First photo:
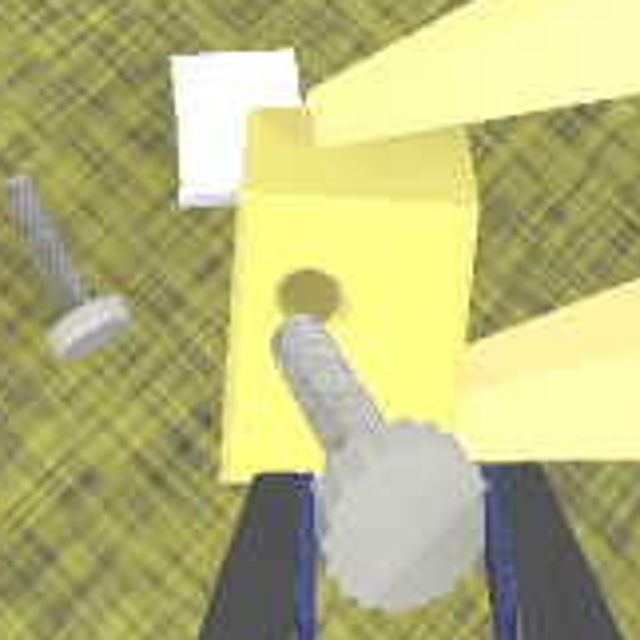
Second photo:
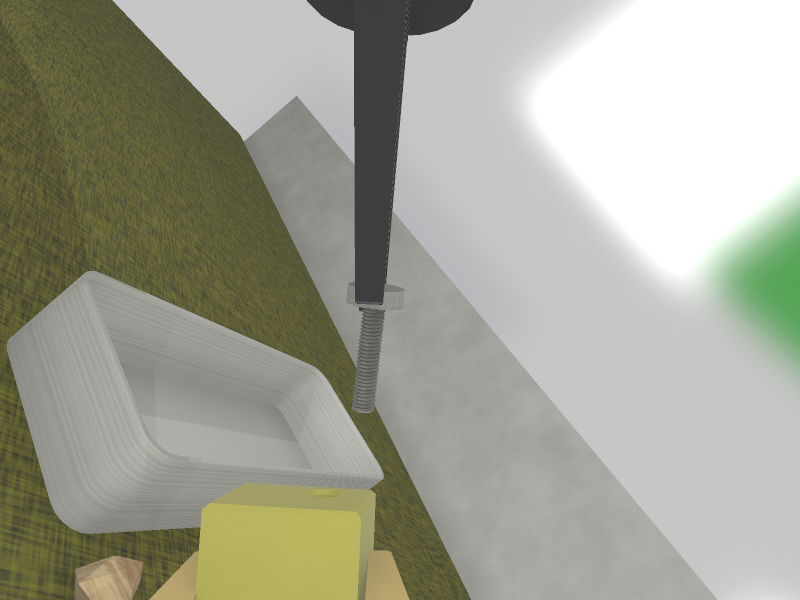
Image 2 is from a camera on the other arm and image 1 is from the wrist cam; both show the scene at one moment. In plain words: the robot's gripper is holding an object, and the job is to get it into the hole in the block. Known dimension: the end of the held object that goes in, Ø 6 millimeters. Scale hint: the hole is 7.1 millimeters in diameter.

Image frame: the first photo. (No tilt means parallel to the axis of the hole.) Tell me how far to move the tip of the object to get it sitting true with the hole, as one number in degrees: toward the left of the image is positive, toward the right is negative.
-17°

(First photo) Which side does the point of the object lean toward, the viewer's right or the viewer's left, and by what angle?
The viewer's left, 17°

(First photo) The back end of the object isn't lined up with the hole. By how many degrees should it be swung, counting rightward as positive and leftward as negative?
-17°

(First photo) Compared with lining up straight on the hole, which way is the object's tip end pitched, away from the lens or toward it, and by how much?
Away from the lens, 5°

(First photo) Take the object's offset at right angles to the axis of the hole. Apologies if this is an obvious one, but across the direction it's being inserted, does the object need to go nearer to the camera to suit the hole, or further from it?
further

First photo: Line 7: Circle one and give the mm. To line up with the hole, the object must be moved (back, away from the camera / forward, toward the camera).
Back, away from the camera, 9 mm

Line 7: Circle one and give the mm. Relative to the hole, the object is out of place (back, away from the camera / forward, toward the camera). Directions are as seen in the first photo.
Forward, toward the camera, 9 mm

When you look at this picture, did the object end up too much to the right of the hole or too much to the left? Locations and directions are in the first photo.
left
